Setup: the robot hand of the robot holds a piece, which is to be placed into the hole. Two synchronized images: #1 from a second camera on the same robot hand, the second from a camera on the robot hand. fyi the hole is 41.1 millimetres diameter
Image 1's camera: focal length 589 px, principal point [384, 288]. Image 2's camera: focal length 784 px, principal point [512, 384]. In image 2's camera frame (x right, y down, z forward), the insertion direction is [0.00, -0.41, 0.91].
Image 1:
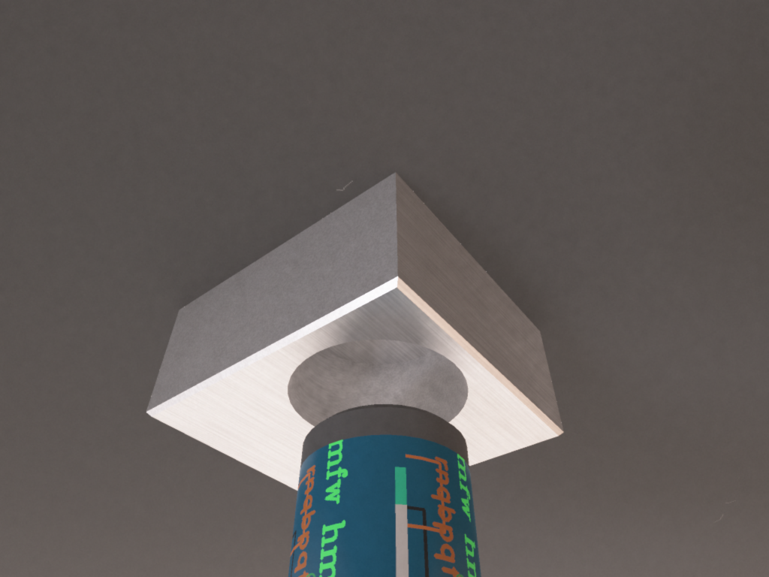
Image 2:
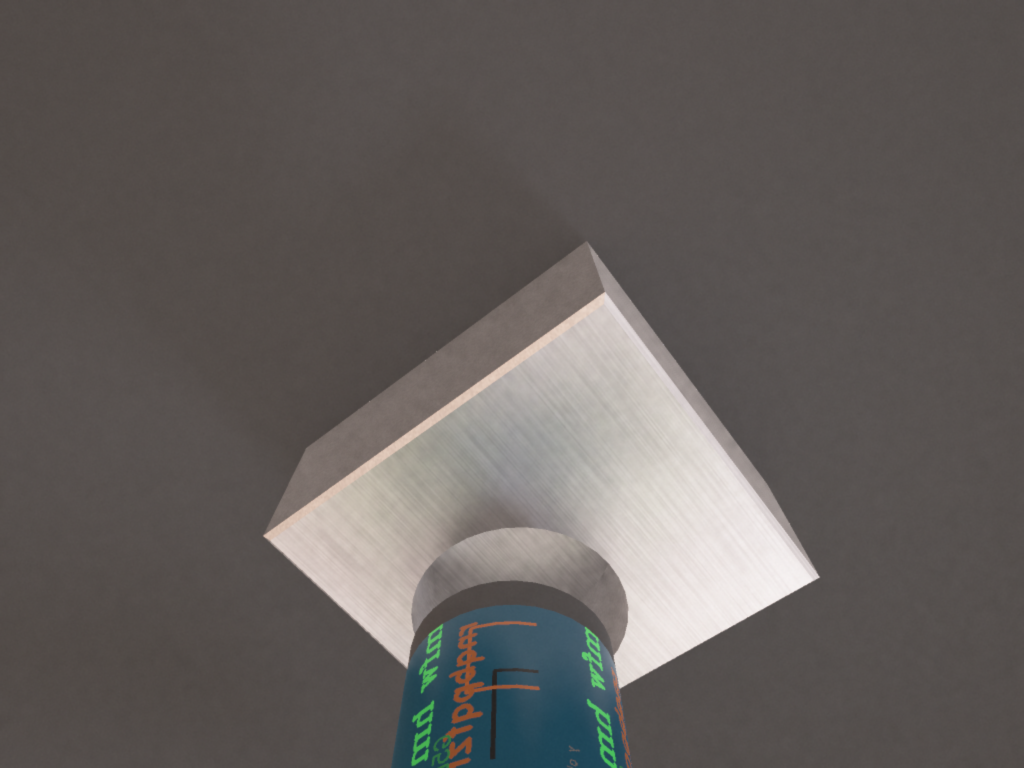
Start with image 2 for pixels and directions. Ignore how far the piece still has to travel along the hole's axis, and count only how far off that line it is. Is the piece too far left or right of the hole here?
left
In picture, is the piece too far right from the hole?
No
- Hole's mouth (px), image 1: [377, 396]
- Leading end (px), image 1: [384, 443]
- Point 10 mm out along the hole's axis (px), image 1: [377, 435]
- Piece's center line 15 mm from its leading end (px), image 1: [384, 511]
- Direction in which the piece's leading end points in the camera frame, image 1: [0.00, -0.72, 0.69]
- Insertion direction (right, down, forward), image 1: [0.00, -0.72, 0.69]
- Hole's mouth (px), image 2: [519, 618]
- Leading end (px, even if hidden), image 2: [511, 654]
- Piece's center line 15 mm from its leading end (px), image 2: [511, 723]
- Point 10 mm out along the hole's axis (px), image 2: [520, 656]
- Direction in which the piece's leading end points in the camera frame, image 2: [0.00, -0.41, 0.91]
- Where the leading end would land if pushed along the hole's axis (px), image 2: [511, 611]
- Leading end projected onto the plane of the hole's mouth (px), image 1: [384, 400]
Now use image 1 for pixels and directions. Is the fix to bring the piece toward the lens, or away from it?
Toward the lens, 1.6 mm.
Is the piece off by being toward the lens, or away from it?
Away from the lens, 1.6 mm.
